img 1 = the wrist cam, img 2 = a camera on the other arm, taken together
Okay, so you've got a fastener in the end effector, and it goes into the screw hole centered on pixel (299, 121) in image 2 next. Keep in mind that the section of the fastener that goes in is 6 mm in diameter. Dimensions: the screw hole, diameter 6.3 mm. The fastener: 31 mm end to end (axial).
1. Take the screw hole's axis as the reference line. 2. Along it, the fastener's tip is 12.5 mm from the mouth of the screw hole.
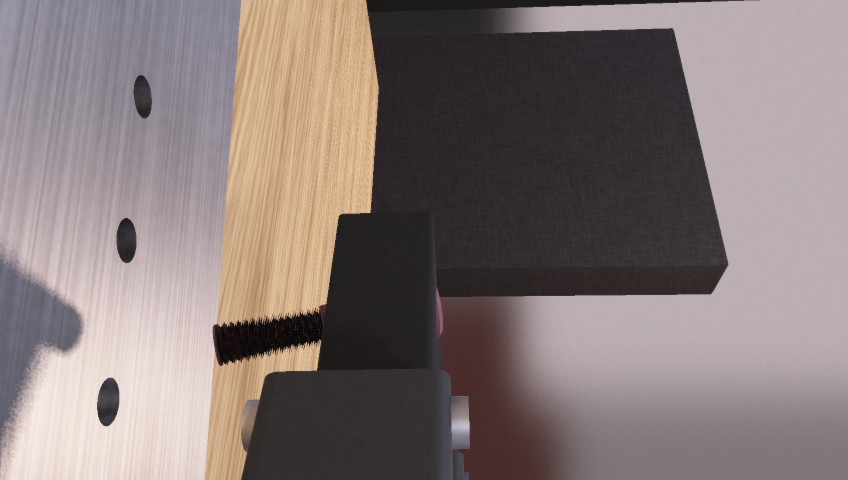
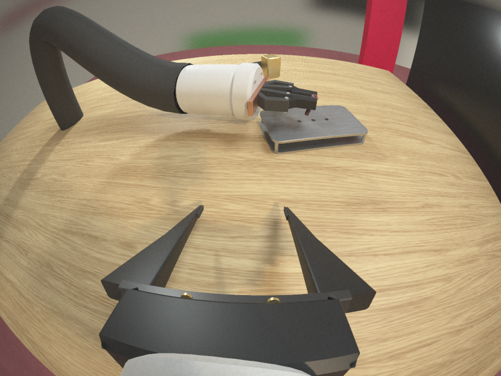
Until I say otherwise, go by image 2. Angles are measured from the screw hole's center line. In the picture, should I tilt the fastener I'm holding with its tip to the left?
No

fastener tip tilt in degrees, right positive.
-15.2

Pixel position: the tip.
[306, 114]

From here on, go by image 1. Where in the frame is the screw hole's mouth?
[108, 401]

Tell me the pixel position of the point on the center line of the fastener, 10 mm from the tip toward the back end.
[289, 331]

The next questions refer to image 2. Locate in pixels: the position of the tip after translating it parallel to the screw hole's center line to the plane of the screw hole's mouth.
[305, 122]

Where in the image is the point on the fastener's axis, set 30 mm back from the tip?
[314, 96]

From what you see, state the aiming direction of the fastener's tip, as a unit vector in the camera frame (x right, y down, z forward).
[-0.20, 0.53, 0.82]

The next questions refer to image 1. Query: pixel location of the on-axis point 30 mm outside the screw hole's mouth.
[337, 401]

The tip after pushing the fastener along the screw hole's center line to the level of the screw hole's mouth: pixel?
[127, 346]

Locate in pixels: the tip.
[216, 345]

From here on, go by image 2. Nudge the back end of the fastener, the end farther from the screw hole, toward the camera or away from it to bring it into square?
Away from it

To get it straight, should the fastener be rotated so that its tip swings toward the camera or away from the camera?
Toward the camera

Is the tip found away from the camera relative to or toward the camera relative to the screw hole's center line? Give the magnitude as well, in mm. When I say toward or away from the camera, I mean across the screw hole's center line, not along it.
0.0 mm

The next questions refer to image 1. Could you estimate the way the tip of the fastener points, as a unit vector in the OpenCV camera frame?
[-0.97, 0.16, -0.17]

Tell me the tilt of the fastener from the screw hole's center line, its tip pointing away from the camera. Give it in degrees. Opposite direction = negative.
-11.4

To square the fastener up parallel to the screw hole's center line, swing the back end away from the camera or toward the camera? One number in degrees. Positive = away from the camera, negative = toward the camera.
-11.4
